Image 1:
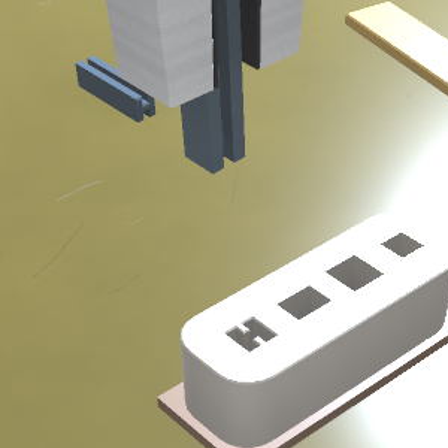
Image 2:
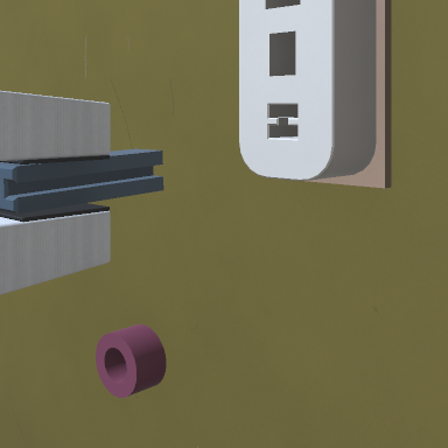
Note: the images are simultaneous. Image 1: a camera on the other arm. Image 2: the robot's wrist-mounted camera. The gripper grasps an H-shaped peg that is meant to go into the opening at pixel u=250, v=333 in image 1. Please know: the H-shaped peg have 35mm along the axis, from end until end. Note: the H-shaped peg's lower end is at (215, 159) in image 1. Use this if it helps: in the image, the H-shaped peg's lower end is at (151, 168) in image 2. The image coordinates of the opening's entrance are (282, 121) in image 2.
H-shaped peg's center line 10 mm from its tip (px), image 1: (211, 106)
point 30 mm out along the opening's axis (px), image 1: (251, 217)
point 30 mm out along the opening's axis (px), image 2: (203, 122)
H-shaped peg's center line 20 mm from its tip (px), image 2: (73, 179)
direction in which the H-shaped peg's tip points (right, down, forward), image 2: [0.75, -0.04, 0.66]
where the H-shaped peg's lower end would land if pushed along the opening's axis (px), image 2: (282, 158)
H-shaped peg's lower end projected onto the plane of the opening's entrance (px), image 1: (220, 351)
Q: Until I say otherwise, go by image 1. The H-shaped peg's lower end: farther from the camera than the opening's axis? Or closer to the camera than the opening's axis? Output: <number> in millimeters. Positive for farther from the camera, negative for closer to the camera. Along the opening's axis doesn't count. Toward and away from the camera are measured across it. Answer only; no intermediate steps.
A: -6
